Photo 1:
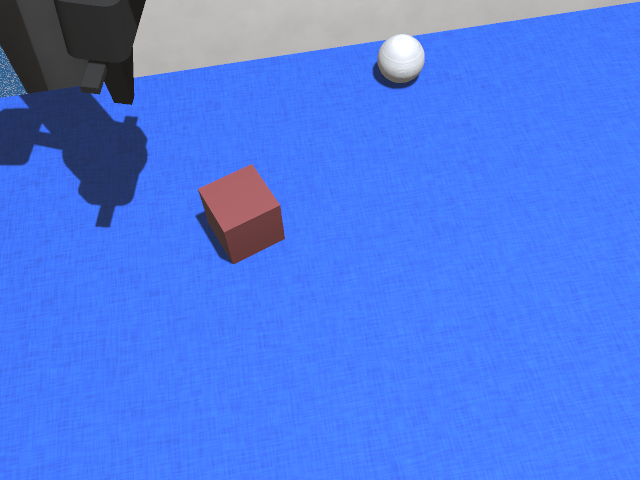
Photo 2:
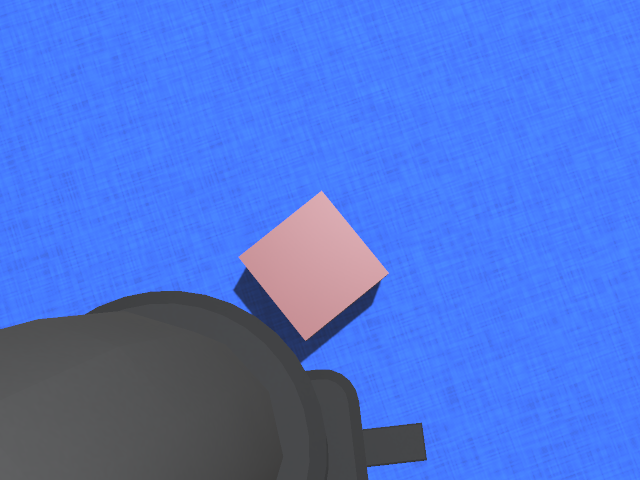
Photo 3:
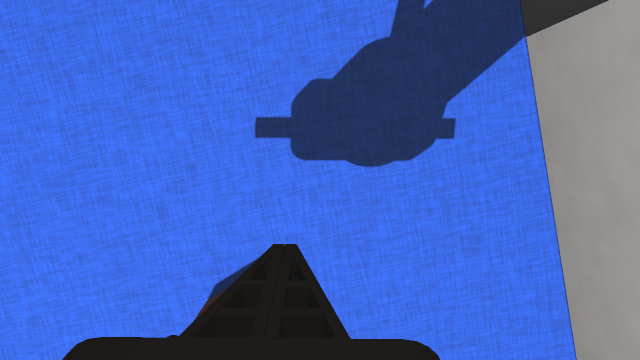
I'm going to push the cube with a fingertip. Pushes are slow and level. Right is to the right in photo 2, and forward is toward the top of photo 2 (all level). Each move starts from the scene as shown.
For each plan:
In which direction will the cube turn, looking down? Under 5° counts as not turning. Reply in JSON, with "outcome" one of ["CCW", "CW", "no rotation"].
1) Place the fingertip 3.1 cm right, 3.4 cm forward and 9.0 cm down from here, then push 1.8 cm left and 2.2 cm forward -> {"outcome": "CW"}
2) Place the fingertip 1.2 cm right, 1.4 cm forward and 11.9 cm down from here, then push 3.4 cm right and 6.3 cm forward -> {"outcome": "CCW"}
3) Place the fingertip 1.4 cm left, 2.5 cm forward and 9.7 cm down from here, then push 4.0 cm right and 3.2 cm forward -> {"outcome": "CCW"}
